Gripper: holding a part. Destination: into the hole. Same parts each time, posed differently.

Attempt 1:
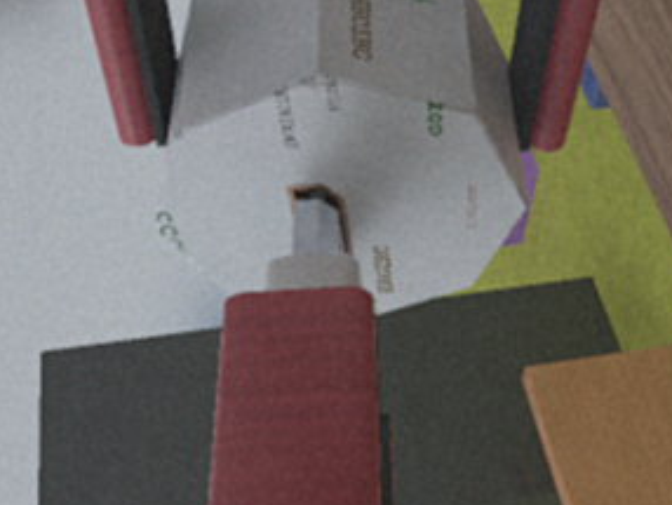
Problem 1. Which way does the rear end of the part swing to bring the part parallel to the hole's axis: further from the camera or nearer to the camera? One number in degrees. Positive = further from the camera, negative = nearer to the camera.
0.0
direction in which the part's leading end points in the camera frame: [-0.04, -0.84, 0.53]

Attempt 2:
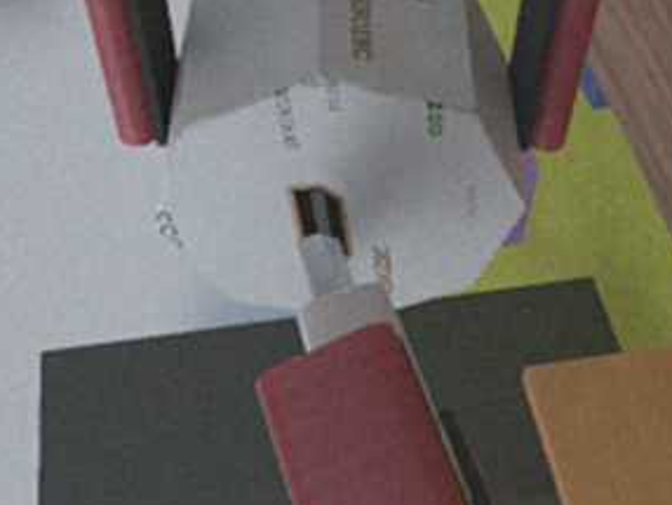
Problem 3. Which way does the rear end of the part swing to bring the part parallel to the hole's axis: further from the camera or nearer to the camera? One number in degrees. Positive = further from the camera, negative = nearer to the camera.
-1.6
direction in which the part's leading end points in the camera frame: [-0.33, -0.82, 0.46]
